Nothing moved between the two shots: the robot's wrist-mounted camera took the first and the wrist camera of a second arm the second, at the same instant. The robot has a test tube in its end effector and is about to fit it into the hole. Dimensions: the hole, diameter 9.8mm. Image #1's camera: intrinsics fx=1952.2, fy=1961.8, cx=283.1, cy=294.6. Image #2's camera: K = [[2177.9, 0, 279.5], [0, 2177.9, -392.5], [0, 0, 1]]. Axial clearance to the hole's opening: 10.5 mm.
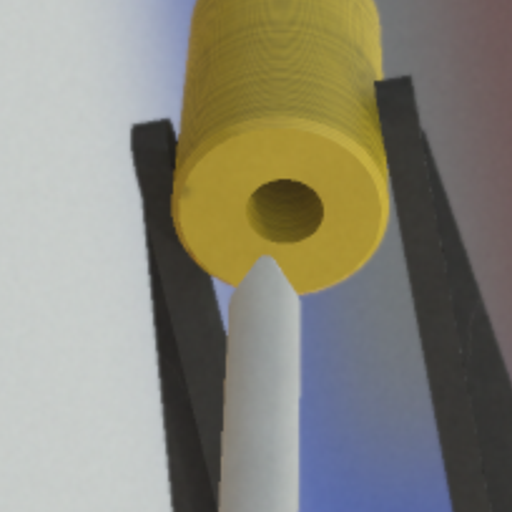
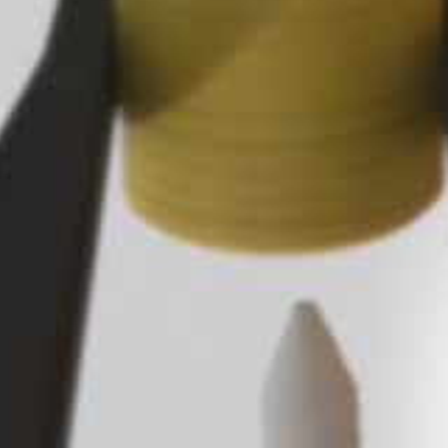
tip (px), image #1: (265, 261)
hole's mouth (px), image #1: (284, 211)
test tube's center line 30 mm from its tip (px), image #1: (260, 445)
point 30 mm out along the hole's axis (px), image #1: (281, 363)
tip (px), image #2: (305, 304)
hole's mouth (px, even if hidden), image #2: (276, 190)
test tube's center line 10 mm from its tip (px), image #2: (310, 419)
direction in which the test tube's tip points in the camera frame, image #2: [-0.05, -1.00, -0.04]
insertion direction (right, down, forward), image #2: [-0.03, -0.99, -0.14]
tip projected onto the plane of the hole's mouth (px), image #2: (301, 188)
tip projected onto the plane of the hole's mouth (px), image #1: (267, 212)
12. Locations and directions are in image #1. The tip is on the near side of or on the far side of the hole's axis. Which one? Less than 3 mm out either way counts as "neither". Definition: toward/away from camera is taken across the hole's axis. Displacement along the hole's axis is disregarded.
neither
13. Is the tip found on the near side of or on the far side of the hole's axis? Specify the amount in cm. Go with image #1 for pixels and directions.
far side, 0.01 cm
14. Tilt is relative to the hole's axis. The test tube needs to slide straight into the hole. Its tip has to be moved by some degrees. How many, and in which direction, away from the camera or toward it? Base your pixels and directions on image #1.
6 degrees, away from the camera.
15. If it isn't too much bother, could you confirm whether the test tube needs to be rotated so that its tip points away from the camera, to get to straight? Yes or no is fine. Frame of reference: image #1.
Yes
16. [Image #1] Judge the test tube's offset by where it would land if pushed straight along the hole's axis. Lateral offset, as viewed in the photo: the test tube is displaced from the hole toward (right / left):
Left
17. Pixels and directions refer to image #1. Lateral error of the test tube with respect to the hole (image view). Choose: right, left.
Left
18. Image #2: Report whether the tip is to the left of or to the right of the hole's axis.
right
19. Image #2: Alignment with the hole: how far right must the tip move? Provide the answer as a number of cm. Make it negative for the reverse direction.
-0.21
